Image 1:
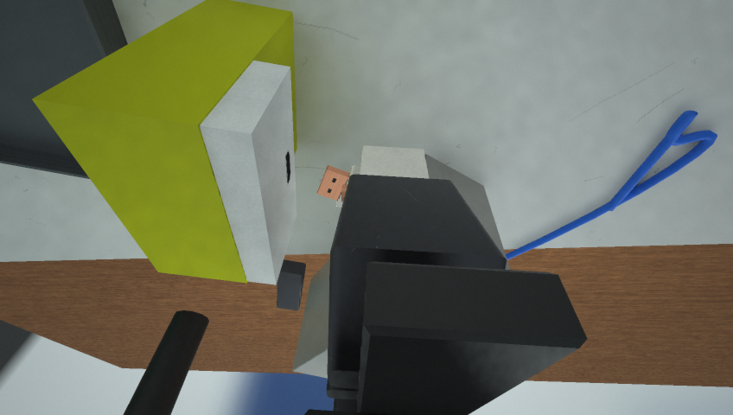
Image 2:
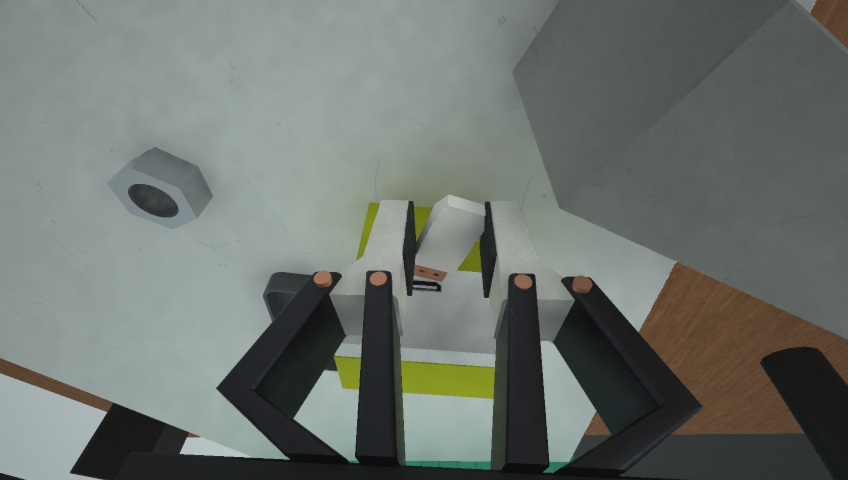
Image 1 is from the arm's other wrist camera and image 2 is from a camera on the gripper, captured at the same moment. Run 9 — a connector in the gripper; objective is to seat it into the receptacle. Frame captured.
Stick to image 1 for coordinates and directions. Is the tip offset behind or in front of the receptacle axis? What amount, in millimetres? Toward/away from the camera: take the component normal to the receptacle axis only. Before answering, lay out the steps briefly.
Image 1: tip at (322, 178), receptacle at (288, 167)
Image 2: tip at (425, 274), receptacle at (424, 285)
Let g be the gap along the axis, d the offset away from image 1's camera, and s the offset downward in image 1
s ≈ 2.4 mm
In image 1 it looks 13.4 mm out along the axis: 0.98 g + 0.21 d = 13.4
In image 2 it looks -0.3 mm across the axis (right is positive): 0.61 d + 0.79 s = -0.3
Solving: g = 14.4 mm, d = -3.6 mm
So: 3.6 mm in front
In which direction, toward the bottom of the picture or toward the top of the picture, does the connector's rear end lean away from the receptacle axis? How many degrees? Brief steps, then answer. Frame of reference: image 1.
Tip at (322, 178)
10 mm back along its center line: (346, 186)
If it were straight, that would be at (347, 182)
The difference has a component of 5.0 px toward the bottom of the picture
At about 2.5 px/mm, that's 5.0 / 2.5 = 2.0 mm
Its rear end leans asin(2.0 / 10) = 12° that way, so its tip points toward the top of the picture
So: 12° down
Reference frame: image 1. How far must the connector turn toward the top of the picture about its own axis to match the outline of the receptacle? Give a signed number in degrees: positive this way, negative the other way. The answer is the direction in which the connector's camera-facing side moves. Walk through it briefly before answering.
Across its tip, its midline runs from (317, 190) to (327, 165)
Matched to the receptacle, that would run from (317, 189) to (327, 165)
So it's rolled about 0°
So: 0
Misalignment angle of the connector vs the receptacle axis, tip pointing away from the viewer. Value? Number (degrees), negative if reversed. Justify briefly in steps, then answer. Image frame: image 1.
If it were straight, the connector would be seen about 85° from end-on
It's seen about 93° from end-on
Its rear end leans 93 - 85 = 8° away from the viewer, so its tip points toward the viewer
So: -8
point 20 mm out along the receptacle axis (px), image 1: (337, 174)
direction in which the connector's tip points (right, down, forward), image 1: [-0.92, -0.32, -0.23]
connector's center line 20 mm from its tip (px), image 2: (443, 245)
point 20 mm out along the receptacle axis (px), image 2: (428, 258)
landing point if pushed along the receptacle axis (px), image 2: (423, 293)
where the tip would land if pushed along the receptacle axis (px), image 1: (285, 172)
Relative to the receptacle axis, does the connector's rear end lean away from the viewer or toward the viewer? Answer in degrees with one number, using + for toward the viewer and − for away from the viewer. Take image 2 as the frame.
0
